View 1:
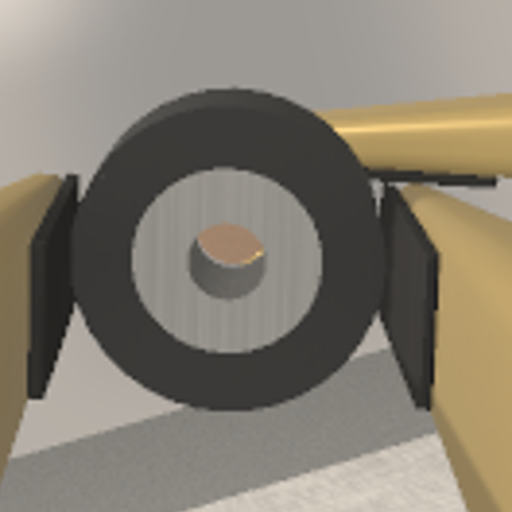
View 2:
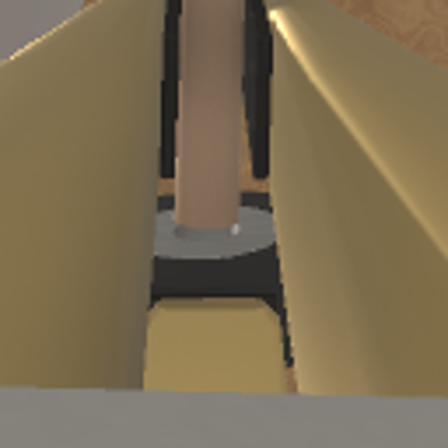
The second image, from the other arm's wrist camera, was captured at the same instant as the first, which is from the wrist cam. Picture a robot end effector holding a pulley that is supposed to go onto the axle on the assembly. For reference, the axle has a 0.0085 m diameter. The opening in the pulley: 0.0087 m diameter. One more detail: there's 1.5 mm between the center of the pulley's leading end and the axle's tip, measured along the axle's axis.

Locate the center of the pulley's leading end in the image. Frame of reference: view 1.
(232, 231)
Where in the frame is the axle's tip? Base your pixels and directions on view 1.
(232, 228)
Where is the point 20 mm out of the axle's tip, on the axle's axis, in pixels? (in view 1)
(225, 266)
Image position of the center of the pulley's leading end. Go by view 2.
(206, 229)
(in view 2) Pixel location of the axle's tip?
(206, 218)
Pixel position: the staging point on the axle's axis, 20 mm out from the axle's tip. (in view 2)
(202, 370)
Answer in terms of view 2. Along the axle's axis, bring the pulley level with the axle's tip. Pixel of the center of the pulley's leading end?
(206, 218)
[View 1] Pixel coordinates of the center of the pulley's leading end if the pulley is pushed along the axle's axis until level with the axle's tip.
(232, 228)
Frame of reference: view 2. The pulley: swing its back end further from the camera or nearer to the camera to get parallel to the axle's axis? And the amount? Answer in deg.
nearer, 1 degree
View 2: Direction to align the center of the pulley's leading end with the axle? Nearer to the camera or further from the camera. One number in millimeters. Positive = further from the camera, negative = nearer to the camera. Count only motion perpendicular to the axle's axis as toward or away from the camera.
0.1
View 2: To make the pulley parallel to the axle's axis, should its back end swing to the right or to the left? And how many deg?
left, 5 degrees
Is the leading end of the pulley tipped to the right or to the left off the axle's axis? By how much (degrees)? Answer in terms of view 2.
left, 5 degrees
